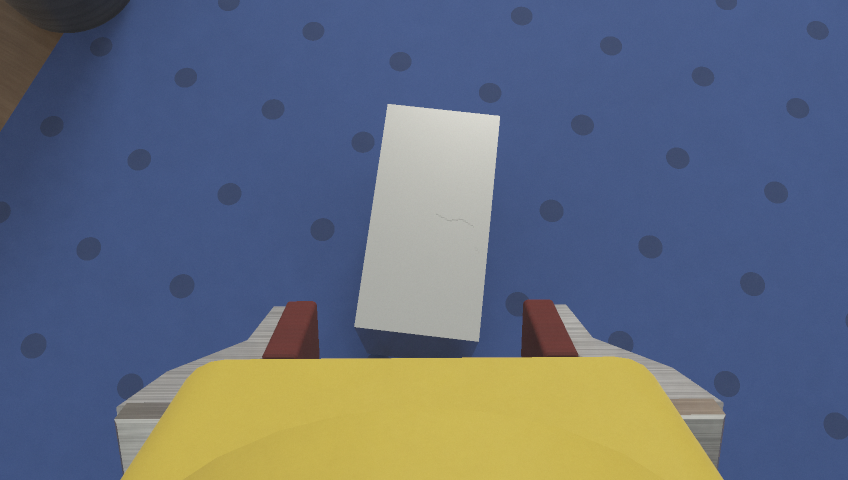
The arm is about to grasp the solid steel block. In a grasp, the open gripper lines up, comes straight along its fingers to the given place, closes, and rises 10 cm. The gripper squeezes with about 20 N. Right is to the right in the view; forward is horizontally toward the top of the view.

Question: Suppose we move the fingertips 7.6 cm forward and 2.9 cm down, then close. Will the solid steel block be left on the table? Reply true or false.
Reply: true

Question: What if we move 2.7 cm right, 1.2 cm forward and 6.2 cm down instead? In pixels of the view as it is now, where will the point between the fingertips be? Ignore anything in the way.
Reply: (502, 328)

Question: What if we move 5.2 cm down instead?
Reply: (420, 359)

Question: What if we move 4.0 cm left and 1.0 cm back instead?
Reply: (251, 373)

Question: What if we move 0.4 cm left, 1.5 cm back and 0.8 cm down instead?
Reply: (404, 394)
